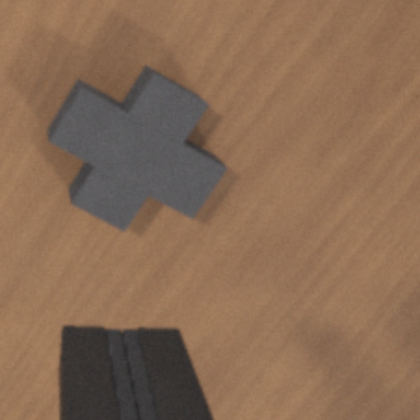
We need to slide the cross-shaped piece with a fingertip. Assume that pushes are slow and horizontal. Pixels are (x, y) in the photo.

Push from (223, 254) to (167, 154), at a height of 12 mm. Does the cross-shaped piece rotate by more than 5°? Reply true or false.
true
